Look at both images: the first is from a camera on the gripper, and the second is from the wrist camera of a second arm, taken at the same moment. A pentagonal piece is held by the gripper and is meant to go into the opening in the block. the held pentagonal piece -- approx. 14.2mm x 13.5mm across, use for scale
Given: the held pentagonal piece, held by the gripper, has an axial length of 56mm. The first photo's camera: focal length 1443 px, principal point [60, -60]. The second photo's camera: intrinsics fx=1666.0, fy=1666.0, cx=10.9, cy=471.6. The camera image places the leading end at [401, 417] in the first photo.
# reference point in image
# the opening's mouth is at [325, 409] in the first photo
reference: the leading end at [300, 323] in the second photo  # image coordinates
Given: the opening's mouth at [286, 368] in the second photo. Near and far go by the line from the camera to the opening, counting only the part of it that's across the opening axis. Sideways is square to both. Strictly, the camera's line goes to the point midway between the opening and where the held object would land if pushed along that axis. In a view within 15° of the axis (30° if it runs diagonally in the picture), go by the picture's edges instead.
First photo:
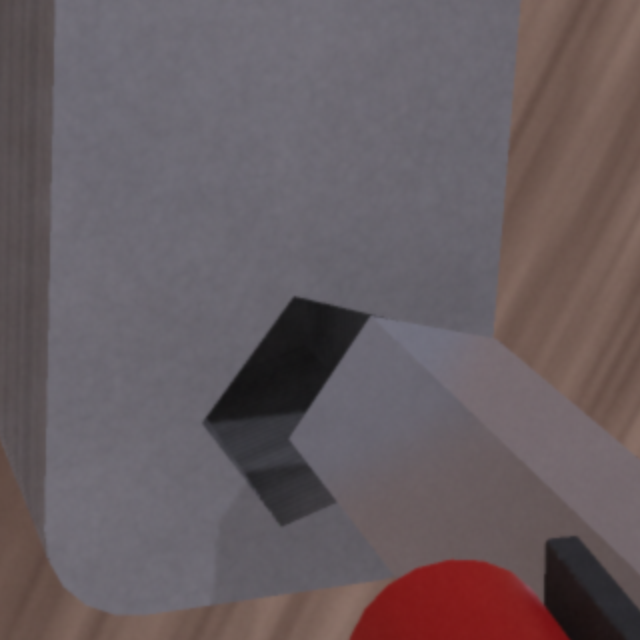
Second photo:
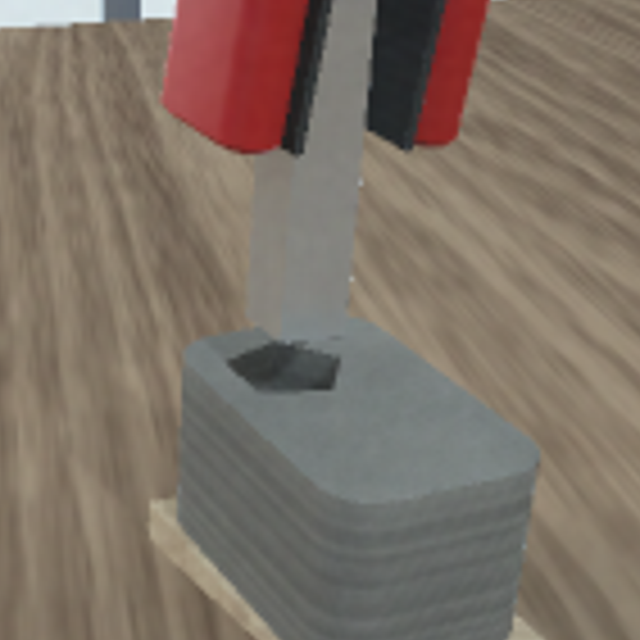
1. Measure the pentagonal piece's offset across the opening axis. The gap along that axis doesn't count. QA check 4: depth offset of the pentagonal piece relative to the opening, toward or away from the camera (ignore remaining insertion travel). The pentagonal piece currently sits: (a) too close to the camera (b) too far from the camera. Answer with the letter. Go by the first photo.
a

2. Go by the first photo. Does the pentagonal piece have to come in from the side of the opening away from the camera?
No

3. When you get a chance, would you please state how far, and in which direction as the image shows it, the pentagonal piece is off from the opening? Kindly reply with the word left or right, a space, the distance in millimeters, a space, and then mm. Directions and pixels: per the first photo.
right 3 mm

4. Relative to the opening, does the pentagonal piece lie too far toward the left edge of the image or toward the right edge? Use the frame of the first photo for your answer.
It lies too far toward the right edge.

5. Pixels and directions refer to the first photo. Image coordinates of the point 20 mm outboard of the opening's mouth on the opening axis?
[482, 593]

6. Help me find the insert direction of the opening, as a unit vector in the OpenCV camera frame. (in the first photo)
[-0.25, -0.18, 0.95]

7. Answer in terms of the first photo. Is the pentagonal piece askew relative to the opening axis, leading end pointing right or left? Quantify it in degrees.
0°

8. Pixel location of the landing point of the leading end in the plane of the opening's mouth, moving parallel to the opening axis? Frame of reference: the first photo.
[338, 350]

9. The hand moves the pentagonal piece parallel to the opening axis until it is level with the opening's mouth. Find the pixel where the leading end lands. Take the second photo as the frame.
[296, 381]

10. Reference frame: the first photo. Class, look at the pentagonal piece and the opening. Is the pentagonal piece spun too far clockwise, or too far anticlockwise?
anticlockwise

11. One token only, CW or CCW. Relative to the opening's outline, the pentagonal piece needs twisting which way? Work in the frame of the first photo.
CW

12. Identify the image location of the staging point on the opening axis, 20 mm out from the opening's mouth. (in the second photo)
[296, 234]

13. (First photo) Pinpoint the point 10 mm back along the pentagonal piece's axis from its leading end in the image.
[488, 509]

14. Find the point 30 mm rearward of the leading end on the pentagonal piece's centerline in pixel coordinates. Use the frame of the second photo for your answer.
[317, 106]
